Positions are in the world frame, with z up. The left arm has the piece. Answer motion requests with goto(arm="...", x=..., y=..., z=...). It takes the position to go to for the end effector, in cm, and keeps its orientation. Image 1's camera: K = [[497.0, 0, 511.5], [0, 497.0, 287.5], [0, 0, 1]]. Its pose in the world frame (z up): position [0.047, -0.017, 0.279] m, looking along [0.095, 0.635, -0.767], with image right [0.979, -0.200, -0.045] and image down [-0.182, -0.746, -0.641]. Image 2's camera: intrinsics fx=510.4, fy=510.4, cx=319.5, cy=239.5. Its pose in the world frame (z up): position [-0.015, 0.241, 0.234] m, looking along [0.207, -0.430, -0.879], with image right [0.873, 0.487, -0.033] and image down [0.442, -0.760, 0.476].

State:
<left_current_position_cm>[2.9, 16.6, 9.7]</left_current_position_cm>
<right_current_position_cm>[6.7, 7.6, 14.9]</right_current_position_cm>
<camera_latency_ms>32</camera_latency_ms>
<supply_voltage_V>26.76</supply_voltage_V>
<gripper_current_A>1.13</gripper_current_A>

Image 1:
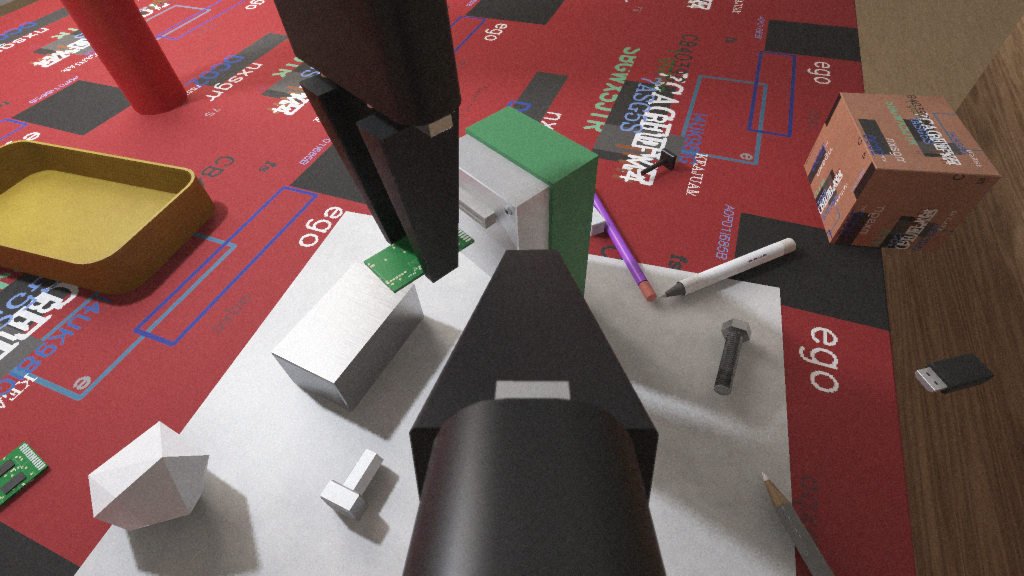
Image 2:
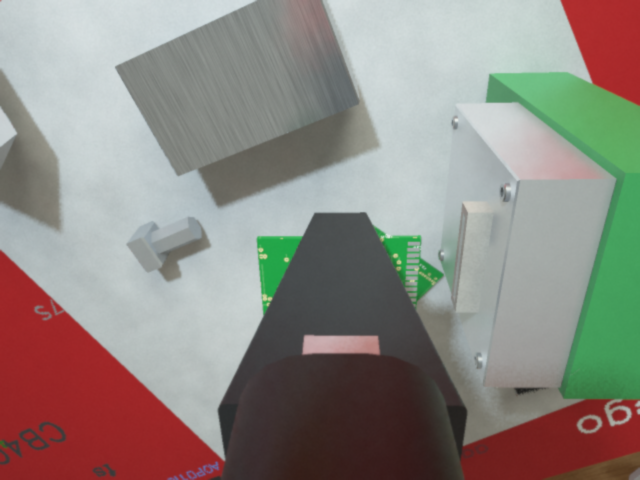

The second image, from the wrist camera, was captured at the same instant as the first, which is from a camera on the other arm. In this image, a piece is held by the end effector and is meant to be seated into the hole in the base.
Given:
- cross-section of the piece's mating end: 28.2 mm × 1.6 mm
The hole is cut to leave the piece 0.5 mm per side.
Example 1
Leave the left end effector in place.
goto(arm="left", x=2.9, y=16.6, z=9.7)
